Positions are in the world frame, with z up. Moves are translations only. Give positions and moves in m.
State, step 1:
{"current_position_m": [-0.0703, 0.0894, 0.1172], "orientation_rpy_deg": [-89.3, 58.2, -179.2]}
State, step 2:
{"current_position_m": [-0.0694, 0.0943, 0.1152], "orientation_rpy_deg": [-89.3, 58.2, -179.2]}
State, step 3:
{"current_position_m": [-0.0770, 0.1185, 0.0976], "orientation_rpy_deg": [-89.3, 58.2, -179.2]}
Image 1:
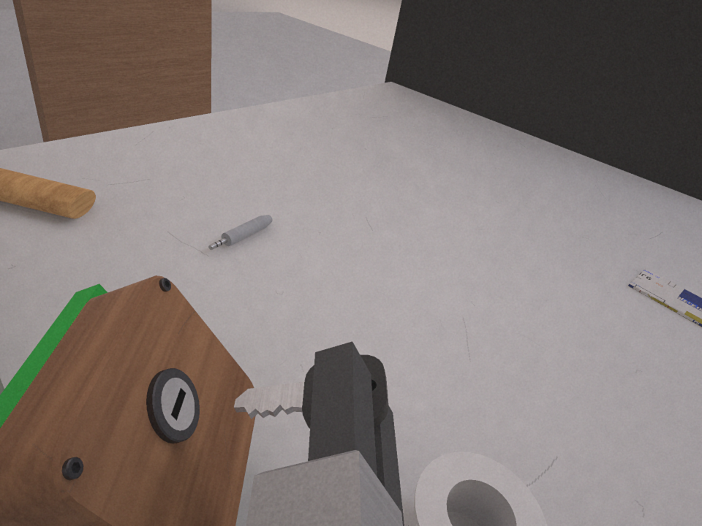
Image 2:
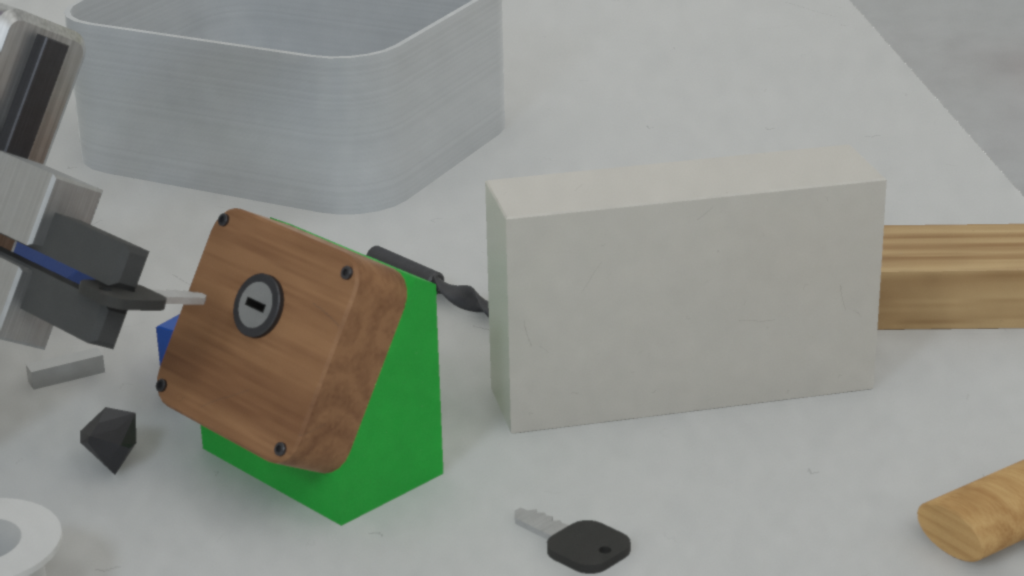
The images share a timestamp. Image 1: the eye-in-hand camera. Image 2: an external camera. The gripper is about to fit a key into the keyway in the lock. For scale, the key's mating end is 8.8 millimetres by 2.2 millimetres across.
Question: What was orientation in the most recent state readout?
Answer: [-89.3, 58.2, -179.2]
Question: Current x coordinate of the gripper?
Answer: -0.0770 m
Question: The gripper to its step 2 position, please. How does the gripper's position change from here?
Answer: [0.0076, -0.0242, 0.0176]
